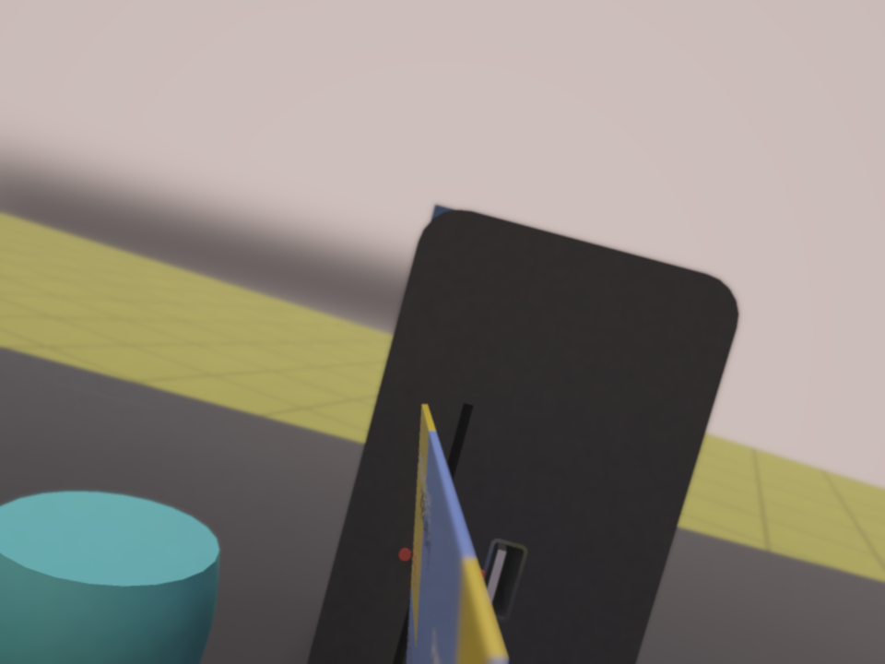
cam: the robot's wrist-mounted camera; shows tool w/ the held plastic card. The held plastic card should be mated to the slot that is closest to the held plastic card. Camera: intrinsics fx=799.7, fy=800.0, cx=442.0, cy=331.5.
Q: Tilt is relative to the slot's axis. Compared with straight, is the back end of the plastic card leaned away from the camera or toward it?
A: Toward the camera
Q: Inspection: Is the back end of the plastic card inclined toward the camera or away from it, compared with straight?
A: The back end is inclined 2.6° toward the camera.
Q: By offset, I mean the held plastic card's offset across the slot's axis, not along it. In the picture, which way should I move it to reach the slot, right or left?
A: right
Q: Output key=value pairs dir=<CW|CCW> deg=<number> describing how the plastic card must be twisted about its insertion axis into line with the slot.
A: dir=CW deg=11.5
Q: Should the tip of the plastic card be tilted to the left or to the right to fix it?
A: The tip should be tilted to the right.
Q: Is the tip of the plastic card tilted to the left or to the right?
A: The tip is tilted to the left.
